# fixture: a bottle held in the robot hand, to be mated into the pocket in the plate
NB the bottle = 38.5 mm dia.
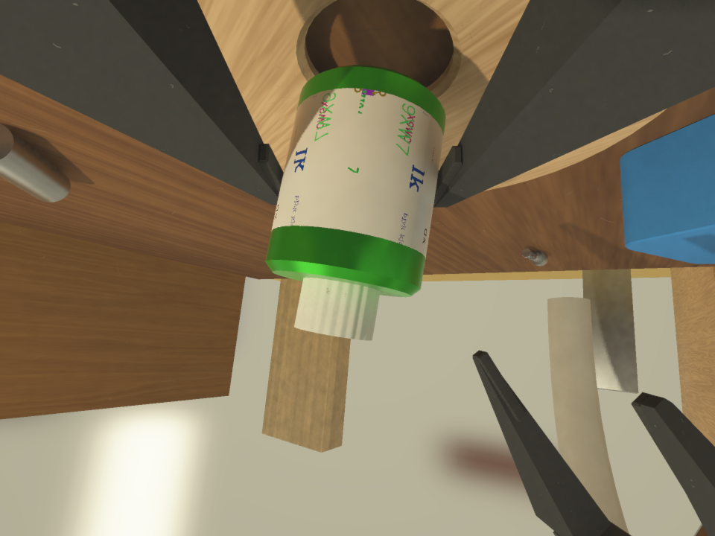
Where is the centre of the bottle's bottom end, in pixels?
(373, 110)

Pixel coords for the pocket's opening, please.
(377, 66)

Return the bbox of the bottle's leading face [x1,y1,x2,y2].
[309, 64, 438, 142]

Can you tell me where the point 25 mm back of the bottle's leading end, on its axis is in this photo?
(357, 199)

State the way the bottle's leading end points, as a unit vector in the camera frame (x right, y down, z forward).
[0.17, -0.98, 0.13]

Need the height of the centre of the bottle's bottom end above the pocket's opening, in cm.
1.45

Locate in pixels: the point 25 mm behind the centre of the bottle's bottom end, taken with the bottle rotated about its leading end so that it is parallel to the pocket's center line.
(366, 198)

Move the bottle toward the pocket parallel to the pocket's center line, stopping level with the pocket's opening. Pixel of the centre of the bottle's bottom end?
(377, 62)

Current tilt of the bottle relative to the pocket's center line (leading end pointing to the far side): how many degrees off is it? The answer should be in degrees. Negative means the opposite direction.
-3.3

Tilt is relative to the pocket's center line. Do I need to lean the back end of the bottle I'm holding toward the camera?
Yes.

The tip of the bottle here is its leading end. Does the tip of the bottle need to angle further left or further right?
Further left

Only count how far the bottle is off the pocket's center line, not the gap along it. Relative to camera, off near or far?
Near

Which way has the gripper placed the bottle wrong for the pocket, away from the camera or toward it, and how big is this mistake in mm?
Toward the camera, 1.3 mm.
